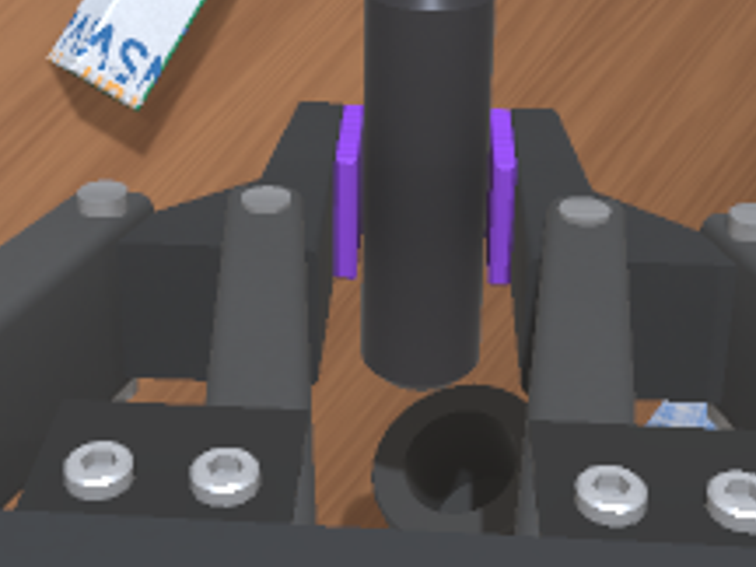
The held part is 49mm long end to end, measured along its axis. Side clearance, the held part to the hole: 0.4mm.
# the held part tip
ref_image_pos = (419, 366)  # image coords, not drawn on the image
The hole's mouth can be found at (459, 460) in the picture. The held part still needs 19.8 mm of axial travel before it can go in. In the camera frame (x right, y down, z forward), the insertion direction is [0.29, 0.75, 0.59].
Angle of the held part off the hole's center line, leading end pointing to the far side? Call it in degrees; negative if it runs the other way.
-14
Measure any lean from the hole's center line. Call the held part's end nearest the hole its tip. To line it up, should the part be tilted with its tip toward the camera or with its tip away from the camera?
Tilt it 14° with its tip away from the camera.
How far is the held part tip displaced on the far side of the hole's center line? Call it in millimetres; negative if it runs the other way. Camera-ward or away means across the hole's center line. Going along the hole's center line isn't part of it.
0.0
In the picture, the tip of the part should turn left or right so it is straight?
right
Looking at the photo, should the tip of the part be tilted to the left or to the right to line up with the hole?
To the right.
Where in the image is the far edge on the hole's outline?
(441, 416)
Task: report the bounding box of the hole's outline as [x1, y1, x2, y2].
[403, 410, 517, 513]
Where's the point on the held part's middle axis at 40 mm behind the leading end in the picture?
(428, 48)
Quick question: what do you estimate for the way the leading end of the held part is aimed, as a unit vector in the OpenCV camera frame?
[-0.01, 0.94, 0.34]
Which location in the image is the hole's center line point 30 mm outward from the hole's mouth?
(397, 311)
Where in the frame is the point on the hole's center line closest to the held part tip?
(420, 365)
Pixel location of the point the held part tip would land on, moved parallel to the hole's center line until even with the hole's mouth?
(459, 461)
